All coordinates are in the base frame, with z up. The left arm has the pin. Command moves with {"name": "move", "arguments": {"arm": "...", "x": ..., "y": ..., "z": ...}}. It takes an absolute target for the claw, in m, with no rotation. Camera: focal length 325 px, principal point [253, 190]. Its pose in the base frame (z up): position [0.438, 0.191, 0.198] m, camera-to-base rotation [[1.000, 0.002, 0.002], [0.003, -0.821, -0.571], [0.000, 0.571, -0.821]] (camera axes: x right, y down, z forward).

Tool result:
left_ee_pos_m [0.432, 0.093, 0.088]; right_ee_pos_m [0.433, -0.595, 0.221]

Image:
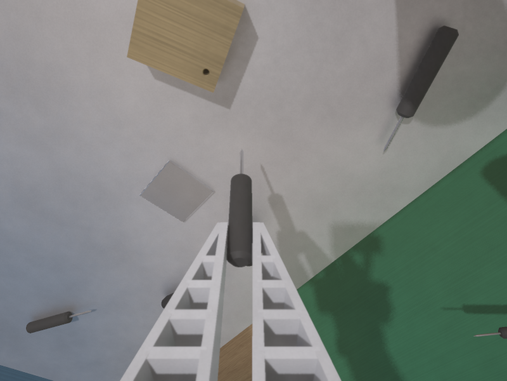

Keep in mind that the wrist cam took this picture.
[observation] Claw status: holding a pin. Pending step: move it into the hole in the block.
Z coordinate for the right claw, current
0.221 m
